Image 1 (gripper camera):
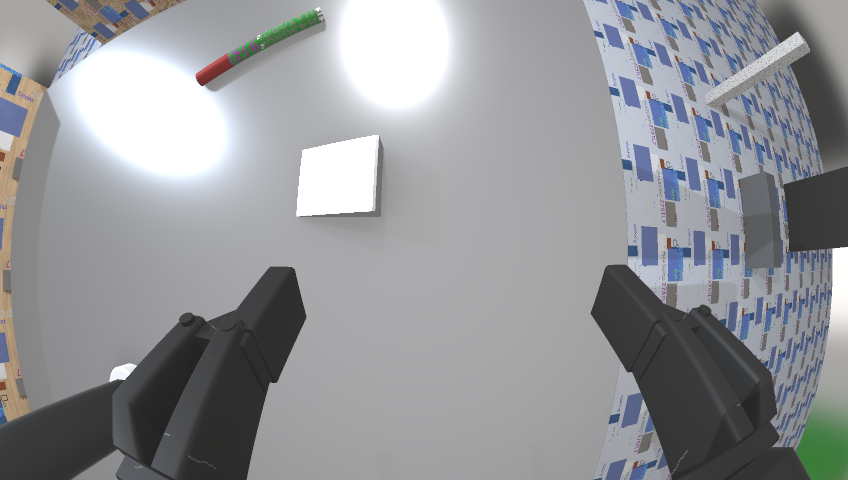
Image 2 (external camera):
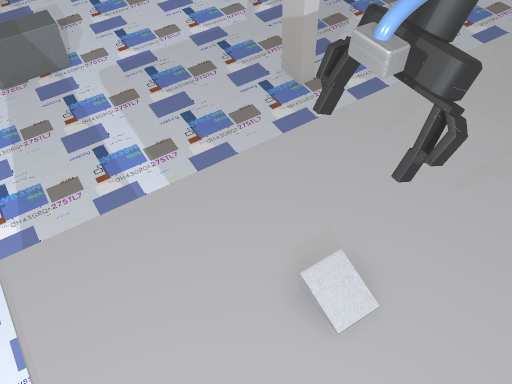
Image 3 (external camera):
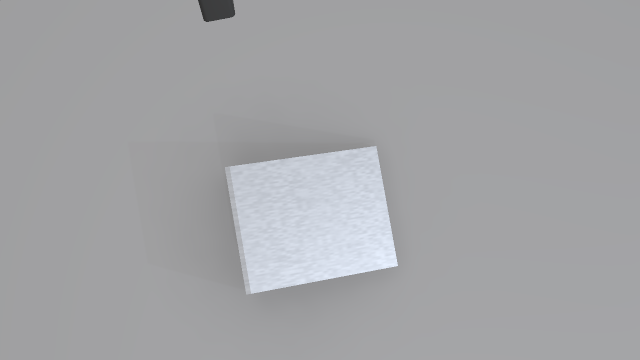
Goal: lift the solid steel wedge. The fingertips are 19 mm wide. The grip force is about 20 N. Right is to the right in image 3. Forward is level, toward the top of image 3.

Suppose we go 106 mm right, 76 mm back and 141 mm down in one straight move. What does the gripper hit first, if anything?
The table
